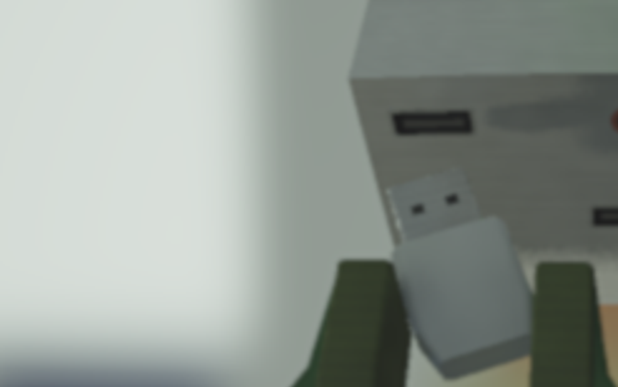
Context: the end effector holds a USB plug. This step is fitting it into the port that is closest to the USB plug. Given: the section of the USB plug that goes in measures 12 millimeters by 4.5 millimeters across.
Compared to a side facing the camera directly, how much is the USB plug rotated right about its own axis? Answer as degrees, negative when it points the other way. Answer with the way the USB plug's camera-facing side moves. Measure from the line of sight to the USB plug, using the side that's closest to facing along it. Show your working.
Across its leading end, its midline runs from (389, 196) to (463, 174)
Square to the camera, that would run from (390, 198) to (463, 172)
So it's rolled about 5° right
Answer: +5
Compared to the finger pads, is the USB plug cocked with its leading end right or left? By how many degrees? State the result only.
21 degrees left
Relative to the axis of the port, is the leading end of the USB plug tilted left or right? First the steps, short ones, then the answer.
Leading end at (426, 185)
30 mm back along its center line: (484, 347)
If it were straight, that would be at (404, 353)
The difference has a component of 79.4 px right
At about 7.31 px/mm, that's 79.4 / 7.31 = 10.9 mm
Its tail end leans asin(10.9 / 30) = 21° that way, so its leading end points left
Answer: Left
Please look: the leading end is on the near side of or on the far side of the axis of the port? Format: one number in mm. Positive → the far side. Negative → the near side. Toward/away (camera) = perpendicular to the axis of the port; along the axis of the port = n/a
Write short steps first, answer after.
Leading end at (426, 185), port at (432, 123)
Gap along the axis ≈ 10.8 mm
Pushed straight in, it lands at (434, 134)
Its miss has a component of 10.9 px to the far side
Scale that way ≈ 4.3 px/mm
Offset = 10.9 / 4.3 = 2.5 mm
Answer: +2.5
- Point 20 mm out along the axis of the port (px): (417, 221)
